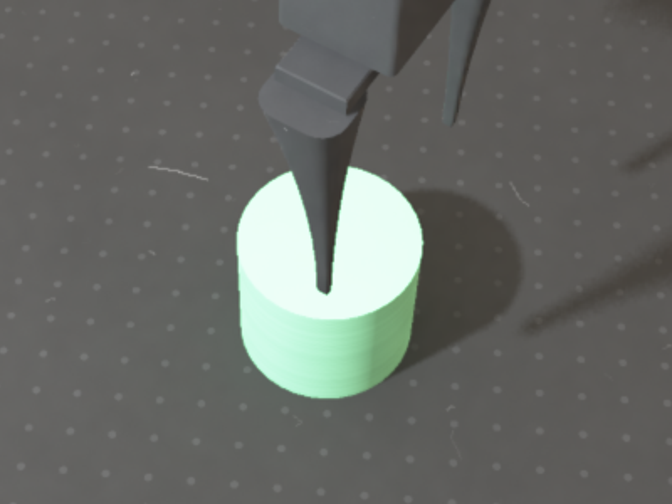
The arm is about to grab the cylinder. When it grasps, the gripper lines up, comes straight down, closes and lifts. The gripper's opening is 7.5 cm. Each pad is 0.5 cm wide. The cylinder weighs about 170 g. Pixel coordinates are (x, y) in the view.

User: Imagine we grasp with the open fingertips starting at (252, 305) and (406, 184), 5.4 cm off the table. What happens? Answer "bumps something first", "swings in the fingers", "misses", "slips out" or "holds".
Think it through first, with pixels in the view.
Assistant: Way in: clear.
The fingers overlap it by 0.3 cm from their tips.
Width at the pads: 6.3 cm
Once gripped, the pads press on it head-on.
Weight: about 170 g
Center of mass: (327, 282), 0.3 cm horizontally from the middle of where it's gripped
The pads can hold that.
Answer: holds
